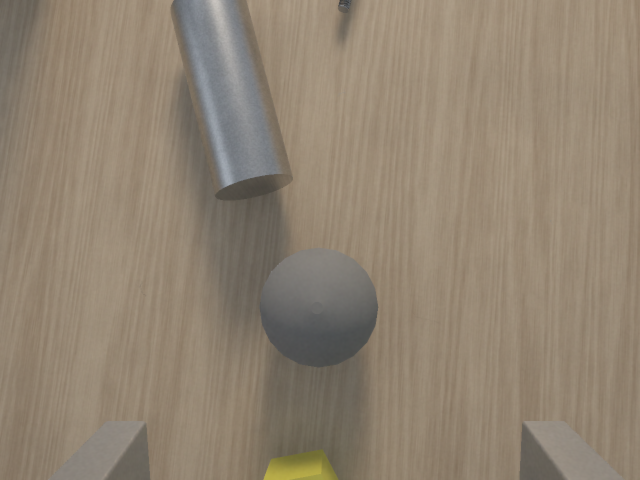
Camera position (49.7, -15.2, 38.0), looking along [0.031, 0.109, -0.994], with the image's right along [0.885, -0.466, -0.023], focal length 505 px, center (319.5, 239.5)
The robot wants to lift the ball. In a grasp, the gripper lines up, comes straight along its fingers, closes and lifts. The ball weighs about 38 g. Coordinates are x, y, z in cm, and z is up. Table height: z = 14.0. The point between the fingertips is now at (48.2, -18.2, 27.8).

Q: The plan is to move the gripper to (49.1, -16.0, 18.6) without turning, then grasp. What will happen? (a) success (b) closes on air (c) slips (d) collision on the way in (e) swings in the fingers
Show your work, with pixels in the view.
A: Open fingertips: (231, 322) and (420, 321)
Their height above the table: 4.6 cm
Way in: clear.
The fingers overlap it by 0.3 cm from their tips.
They meet a corner or a slope.
That's too steep for friction to hold.
Answer: c

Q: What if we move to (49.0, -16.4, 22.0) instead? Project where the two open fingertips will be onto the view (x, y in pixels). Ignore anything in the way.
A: (213, 341) and (444, 340)
